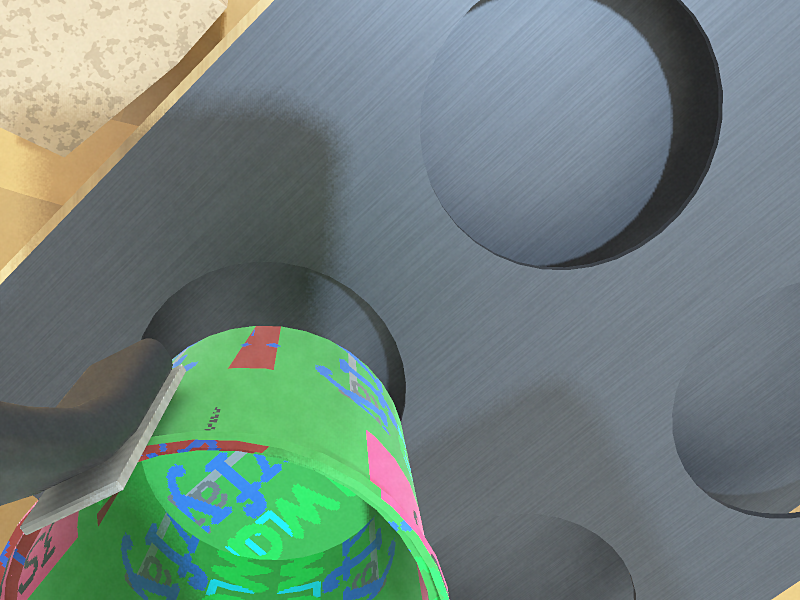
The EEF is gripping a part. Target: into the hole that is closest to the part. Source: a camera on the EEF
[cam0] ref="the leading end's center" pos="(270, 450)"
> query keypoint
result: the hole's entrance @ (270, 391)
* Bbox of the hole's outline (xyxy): [133, 262, 405, 506]
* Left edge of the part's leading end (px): (137, 418)
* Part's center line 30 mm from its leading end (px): (244, 557)
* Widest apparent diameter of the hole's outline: 273 px
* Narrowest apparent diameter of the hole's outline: 243 px
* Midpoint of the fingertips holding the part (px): (253, 542)
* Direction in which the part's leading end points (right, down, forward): [-0.02, -0.34, 0.94]
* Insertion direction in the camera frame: [-0.02, -0.34, 0.94]
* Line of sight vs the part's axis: 30.8 degrees
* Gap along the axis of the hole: 22.4 mm
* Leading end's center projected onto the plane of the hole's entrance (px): (284, 394)

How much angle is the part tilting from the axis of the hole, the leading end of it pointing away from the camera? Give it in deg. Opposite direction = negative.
0.0
